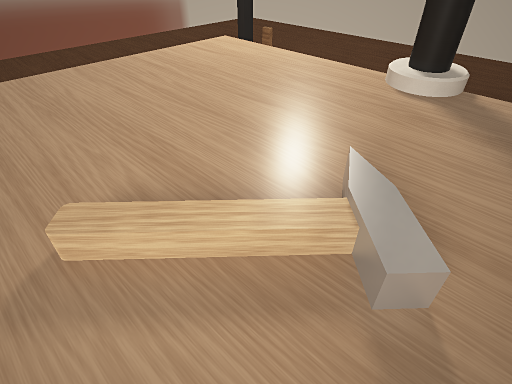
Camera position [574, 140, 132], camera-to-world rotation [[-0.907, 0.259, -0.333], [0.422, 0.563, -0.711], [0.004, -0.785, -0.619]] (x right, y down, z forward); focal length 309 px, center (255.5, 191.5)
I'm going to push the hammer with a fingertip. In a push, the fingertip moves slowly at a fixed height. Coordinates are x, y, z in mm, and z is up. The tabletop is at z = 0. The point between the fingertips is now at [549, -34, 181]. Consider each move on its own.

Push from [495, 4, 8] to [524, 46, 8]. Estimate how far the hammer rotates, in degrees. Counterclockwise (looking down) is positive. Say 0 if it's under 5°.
32

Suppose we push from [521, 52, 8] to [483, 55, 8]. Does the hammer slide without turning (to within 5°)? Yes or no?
No
